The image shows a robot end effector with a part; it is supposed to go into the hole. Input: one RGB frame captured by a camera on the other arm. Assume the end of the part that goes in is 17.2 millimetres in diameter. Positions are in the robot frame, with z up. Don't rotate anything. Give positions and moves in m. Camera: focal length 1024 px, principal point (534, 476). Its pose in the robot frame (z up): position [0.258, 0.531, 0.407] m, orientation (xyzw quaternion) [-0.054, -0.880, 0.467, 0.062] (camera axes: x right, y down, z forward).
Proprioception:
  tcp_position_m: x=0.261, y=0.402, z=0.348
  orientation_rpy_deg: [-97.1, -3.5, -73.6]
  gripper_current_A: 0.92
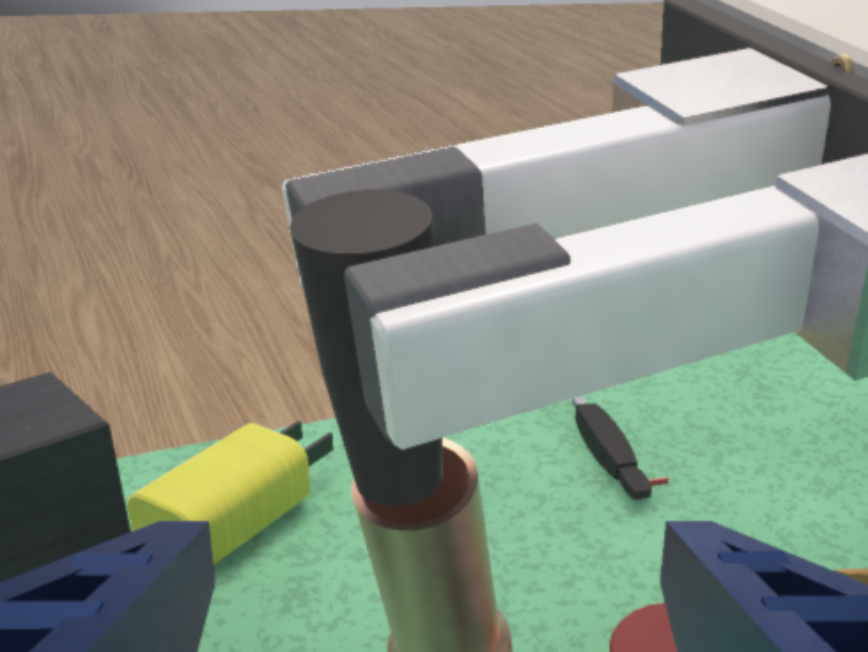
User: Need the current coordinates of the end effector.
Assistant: x=0.261, y=0.402, z=0.348

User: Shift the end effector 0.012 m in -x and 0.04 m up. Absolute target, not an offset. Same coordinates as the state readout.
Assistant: x=0.249, y=0.402, z=0.388

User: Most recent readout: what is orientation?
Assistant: [-97.1, -3.5, -73.6]
